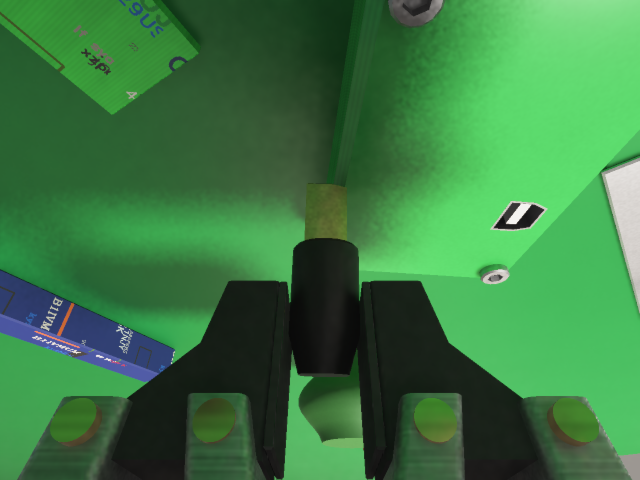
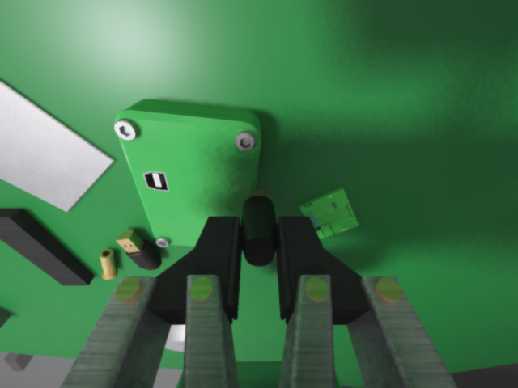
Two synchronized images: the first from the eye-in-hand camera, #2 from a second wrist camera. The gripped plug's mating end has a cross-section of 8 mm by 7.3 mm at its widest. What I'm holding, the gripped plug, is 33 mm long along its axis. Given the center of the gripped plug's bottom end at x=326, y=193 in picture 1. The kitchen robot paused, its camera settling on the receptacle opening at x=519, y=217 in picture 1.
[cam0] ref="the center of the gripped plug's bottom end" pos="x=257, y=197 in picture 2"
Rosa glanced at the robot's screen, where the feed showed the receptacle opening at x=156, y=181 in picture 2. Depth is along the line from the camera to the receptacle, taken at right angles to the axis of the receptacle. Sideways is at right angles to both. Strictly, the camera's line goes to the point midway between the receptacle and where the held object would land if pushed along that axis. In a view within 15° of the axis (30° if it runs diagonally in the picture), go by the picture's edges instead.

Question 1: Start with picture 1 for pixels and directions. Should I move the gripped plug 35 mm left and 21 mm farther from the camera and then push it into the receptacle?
Not yet. That move goes the wrong way. Swing the gripped plug's tail end 5° right and 13° closer to the camera, pivoting on its tip. Turn it 6° clockwise, as seen from its tail end. Move the gripped plug 35 mm right and 21 mm farther from the camera. Then push it straight in.
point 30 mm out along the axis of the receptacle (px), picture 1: x=576, y=360
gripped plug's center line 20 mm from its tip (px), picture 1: x=325, y=296
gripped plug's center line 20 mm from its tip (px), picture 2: x=258, y=225
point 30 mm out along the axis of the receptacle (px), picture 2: x=113, y=244
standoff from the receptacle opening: 1 mm
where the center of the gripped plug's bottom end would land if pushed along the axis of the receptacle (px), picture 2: x=257, y=196
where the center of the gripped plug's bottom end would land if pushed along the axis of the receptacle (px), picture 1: x=326, y=189
